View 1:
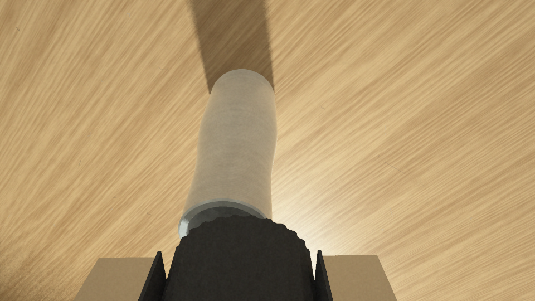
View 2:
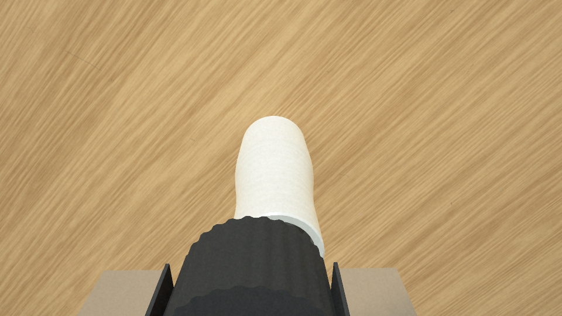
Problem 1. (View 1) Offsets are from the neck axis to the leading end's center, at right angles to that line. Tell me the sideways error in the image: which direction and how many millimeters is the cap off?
Right, 4.8 mm
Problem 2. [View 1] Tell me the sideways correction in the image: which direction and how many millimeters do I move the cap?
Left, 4.8 mm
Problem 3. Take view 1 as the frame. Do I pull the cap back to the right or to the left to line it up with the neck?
left
